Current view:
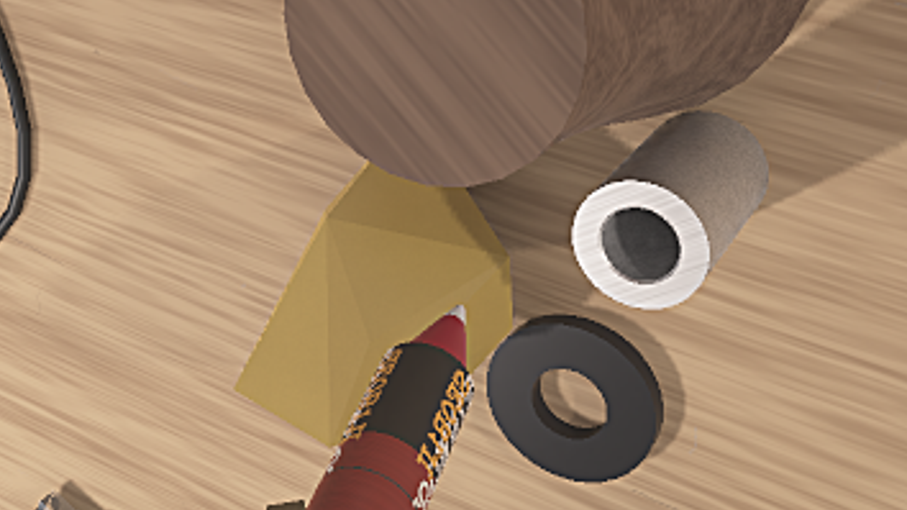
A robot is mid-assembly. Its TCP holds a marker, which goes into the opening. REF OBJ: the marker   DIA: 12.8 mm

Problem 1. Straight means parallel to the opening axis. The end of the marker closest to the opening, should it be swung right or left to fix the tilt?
It should be swung right.
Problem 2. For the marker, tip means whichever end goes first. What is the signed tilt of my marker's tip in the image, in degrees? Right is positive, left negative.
-9.1°
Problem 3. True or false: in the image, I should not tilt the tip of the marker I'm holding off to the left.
True
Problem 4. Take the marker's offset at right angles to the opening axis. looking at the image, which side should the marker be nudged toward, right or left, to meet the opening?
right
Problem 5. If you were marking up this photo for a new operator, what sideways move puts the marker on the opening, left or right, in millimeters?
Right, 7.3 mm
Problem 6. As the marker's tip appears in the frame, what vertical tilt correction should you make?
Tip tilted down
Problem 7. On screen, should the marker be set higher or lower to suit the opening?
lower
